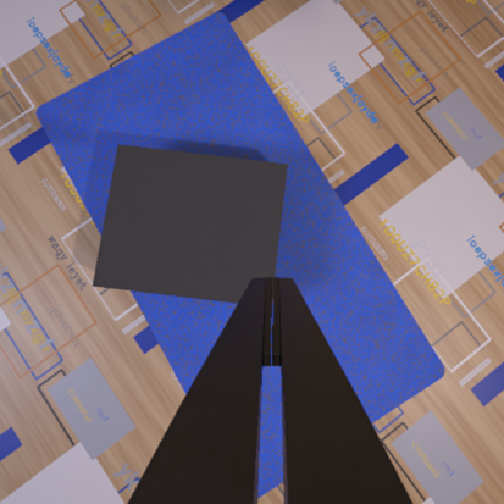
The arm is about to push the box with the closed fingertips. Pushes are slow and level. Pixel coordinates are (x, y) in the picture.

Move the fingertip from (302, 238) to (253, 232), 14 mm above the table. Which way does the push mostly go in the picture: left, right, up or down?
left

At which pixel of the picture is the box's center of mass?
(198, 226)

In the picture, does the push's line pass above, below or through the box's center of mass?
Through it

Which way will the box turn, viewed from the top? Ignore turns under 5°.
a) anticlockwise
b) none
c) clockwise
b
